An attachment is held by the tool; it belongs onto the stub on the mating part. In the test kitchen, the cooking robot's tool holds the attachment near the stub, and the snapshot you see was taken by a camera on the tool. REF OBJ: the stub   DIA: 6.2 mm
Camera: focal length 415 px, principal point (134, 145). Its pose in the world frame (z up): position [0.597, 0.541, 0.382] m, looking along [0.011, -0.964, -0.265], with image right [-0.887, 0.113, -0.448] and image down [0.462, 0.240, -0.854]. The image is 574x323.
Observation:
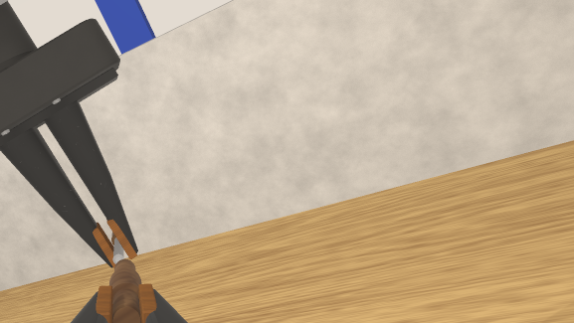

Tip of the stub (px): (118, 260)
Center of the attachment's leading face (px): (125, 269)
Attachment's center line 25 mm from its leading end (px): (125, 285)
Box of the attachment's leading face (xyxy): [114, 258, 135, 280]
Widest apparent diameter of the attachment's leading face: 22 px
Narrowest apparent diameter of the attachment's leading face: 21 px
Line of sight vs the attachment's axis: 15°
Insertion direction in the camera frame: [-0.03, 0.02, 1.00]
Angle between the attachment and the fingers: 0°
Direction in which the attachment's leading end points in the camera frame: [-0.03, 0.02, 1.00]
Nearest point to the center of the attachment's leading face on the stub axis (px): (118, 273)
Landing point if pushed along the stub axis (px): (124, 256)
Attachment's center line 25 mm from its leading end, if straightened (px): (125, 285)
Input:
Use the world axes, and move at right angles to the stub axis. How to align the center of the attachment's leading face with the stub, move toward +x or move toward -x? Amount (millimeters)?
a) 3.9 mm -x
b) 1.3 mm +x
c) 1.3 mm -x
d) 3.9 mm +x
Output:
d
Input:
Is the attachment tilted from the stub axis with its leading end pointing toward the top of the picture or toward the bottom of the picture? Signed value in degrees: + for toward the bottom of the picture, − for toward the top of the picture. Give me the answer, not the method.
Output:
0
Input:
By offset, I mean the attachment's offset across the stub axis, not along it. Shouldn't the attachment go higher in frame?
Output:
No
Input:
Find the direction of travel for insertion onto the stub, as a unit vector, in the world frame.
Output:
[0.05, -0.96, -0.27]
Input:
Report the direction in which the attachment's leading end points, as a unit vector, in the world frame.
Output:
[0.05, -0.96, -0.27]
